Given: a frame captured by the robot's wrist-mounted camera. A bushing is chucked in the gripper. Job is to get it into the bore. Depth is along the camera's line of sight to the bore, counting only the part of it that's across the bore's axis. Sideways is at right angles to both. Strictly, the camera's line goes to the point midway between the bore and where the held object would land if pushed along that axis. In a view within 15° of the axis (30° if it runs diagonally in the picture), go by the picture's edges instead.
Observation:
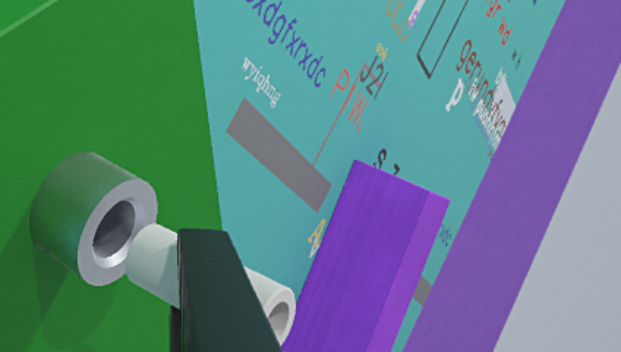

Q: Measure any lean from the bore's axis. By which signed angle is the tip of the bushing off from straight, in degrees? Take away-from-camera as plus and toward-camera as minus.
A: +4°

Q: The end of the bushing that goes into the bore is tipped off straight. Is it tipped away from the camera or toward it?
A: away

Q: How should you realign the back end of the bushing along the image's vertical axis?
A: Tilt it down

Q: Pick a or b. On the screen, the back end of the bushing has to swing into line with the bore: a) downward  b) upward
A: a

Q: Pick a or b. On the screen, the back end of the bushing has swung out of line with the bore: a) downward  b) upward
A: b

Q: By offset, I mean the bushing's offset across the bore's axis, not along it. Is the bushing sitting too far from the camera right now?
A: No

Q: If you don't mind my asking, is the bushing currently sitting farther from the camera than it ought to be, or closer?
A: closer

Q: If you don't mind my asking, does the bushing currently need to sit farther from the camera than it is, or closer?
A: farther
